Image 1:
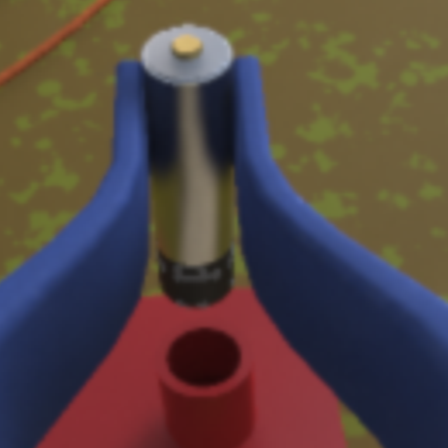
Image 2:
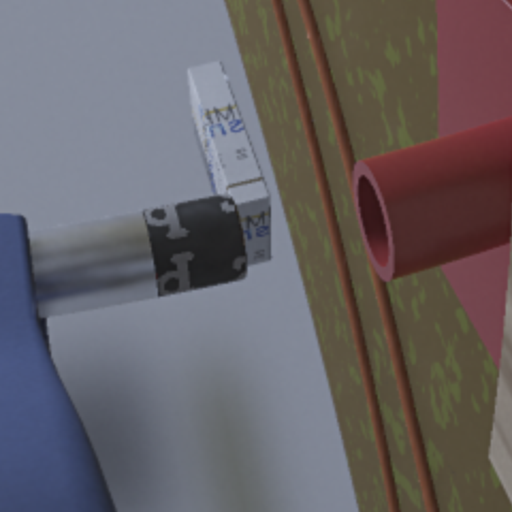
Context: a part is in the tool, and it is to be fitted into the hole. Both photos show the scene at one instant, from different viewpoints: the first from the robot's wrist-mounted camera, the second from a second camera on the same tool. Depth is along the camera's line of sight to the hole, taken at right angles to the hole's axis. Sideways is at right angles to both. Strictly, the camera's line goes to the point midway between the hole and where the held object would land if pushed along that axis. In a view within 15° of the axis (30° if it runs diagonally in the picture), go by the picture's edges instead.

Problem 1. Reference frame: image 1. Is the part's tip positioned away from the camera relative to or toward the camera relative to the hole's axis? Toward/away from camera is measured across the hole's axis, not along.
Away

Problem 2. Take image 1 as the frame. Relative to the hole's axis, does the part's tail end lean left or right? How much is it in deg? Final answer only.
2 degrees right

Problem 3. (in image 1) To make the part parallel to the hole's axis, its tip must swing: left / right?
Right

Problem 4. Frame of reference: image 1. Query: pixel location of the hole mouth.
[203, 357]

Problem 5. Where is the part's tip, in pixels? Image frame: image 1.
[196, 281]

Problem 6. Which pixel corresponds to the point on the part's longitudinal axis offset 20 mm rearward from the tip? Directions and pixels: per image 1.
[192, 190]

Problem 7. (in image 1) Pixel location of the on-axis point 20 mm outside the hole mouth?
[194, 281]

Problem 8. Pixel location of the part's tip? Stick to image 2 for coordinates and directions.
[238, 235]

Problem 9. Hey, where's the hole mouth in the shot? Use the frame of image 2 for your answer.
[372, 221]

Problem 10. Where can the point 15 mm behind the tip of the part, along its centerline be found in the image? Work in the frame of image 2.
[111, 261]

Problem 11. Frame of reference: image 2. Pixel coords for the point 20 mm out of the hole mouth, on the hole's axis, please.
[206, 264]

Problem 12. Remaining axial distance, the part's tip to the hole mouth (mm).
15.4 mm

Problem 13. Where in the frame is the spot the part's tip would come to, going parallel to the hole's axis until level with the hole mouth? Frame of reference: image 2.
[363, 202]

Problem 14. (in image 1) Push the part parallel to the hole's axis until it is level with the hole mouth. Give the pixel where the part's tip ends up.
[203, 339]
